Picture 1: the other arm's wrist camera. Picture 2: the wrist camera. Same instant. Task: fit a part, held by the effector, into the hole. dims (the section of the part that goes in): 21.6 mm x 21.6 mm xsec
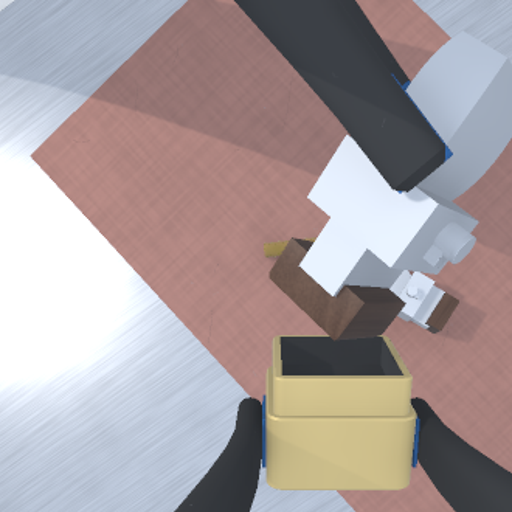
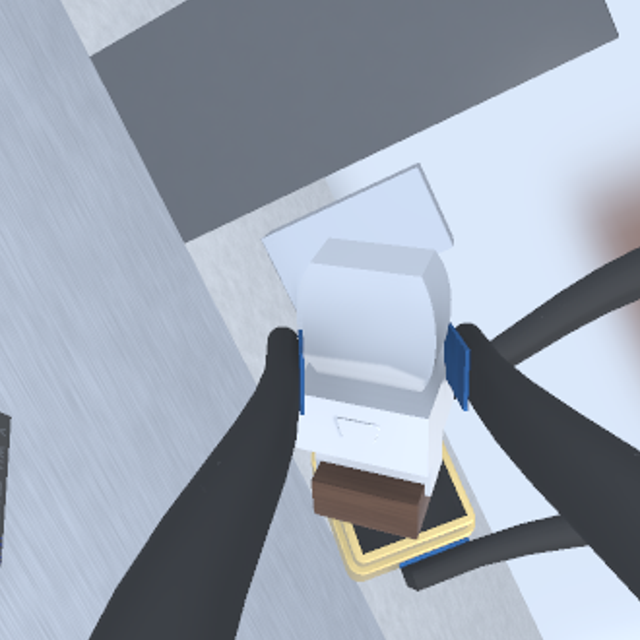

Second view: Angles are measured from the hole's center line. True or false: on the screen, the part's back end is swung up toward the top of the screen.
True
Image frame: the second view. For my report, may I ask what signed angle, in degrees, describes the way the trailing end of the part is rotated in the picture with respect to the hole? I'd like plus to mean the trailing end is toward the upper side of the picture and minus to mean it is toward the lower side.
+32°
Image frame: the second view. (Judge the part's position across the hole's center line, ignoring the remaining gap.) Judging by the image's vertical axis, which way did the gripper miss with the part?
Down
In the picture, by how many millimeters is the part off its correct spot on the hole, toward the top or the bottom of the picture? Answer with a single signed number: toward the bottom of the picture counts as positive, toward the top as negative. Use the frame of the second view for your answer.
+4.0 mm
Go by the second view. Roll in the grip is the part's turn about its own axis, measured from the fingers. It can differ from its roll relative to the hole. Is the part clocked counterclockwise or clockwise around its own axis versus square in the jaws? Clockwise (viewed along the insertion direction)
clockwise
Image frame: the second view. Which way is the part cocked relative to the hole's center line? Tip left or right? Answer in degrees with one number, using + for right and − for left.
+3
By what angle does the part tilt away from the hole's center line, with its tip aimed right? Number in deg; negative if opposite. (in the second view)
+3
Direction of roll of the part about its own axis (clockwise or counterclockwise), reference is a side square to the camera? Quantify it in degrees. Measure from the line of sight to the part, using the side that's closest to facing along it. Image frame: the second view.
clockwise, 18 deg
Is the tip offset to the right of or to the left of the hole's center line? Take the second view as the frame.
left
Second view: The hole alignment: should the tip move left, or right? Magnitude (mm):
right, 3.9 mm
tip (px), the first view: (324, 308)
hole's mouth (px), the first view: (336, 354)
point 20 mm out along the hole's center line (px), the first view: (340, 264)
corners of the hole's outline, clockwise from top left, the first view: (280, 337), (382, 337), (404, 375), (281, 375)
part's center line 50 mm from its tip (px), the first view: (474, 98)
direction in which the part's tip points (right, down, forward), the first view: [-0.52, 0.74, 0.44]
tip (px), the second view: (379, 490)
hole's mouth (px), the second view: (394, 480)
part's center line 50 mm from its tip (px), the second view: (373, 289)
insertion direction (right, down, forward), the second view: [0.04, 0.47, 0.88]
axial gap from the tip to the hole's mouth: 9.1 mm
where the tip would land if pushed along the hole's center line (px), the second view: (377, 498)
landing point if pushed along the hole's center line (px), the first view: (323, 347)
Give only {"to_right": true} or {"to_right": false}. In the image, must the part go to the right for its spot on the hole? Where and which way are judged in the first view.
{"to_right": true}
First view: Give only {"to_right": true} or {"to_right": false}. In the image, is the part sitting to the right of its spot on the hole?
{"to_right": false}
